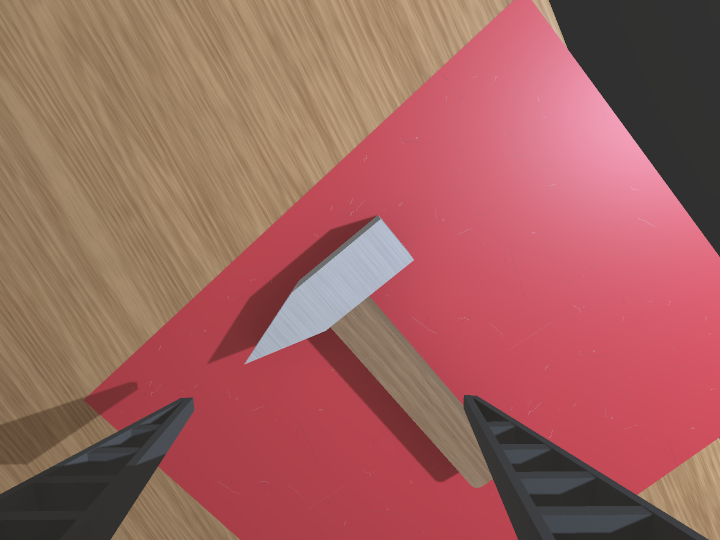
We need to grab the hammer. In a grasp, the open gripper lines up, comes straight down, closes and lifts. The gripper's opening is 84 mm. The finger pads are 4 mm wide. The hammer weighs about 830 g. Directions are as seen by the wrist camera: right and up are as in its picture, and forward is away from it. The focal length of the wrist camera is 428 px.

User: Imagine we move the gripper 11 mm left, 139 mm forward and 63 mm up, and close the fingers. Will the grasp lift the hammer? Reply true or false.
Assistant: false
